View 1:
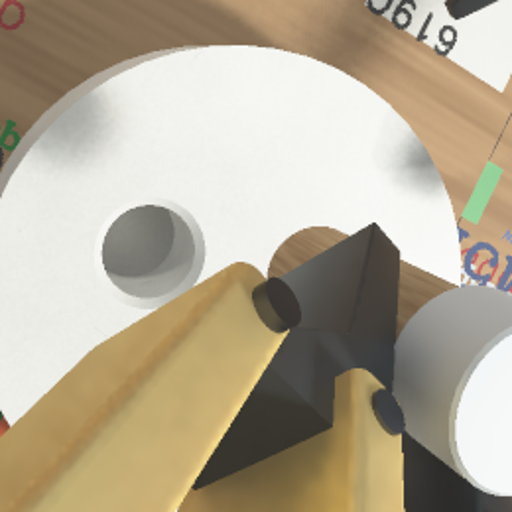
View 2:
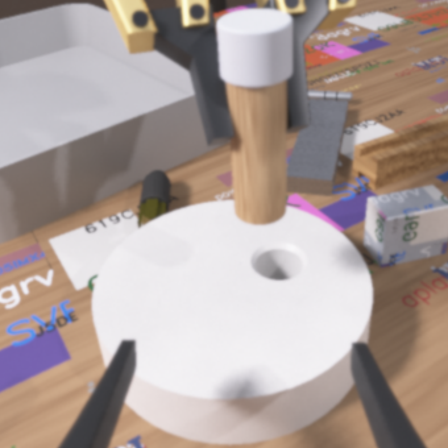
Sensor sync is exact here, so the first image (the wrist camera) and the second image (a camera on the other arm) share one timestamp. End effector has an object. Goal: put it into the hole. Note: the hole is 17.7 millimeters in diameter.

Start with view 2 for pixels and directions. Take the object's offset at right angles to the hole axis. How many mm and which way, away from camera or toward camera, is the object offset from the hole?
18 mm toward the camera.

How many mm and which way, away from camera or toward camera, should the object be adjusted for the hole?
18 mm away from the camera.

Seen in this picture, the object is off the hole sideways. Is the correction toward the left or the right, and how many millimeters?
Toward the right, 6 mm

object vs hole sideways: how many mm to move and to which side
6 mm, right
